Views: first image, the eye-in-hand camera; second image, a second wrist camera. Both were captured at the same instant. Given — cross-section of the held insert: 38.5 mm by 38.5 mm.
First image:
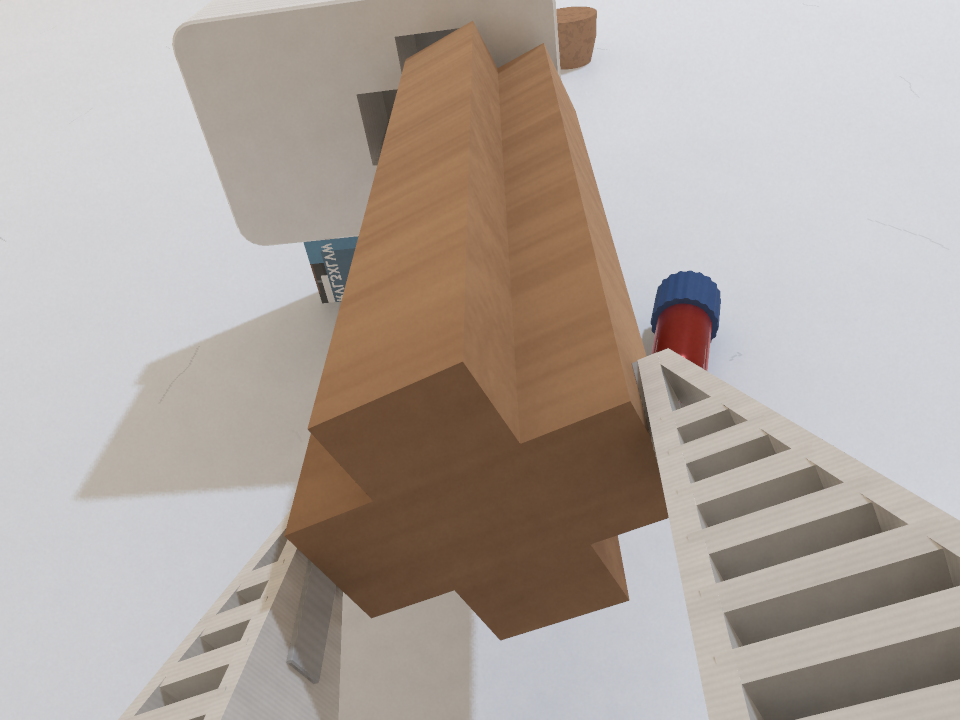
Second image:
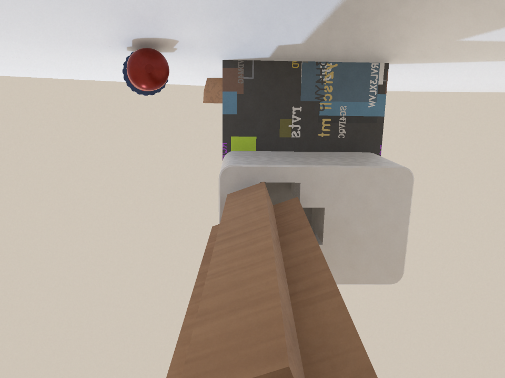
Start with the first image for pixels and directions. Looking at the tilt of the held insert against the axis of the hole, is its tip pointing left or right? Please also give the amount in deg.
Left, 2 degrees
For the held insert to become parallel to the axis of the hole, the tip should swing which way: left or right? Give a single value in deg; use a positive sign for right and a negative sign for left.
+2
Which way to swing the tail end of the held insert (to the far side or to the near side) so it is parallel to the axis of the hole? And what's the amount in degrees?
Far side, 1 degree
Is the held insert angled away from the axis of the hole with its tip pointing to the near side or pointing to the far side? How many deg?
Far side, 1 degree
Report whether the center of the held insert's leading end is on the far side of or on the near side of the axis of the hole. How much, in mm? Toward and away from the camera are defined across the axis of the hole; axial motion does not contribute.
Near side, 2.5 mm
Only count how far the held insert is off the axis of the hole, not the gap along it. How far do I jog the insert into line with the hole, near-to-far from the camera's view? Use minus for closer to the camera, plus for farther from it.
+2.5 mm
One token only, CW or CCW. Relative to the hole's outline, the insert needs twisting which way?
CW
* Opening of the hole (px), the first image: (448, 120)
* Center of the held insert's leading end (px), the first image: (482, 119)
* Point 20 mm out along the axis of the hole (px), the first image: (442, 155)
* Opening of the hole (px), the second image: (279, 226)
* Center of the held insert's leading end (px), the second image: (261, 229)
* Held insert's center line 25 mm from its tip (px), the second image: (262, 251)
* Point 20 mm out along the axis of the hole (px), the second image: (284, 242)
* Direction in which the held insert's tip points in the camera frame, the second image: [0.00, -0.23, 0.97]
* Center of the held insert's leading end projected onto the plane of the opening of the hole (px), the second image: (260, 227)
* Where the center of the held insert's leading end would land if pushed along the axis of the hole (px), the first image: (482, 115)
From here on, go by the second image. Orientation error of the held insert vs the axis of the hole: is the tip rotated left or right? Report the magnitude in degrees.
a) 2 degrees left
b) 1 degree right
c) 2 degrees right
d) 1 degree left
c
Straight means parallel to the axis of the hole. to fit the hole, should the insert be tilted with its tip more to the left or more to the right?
left
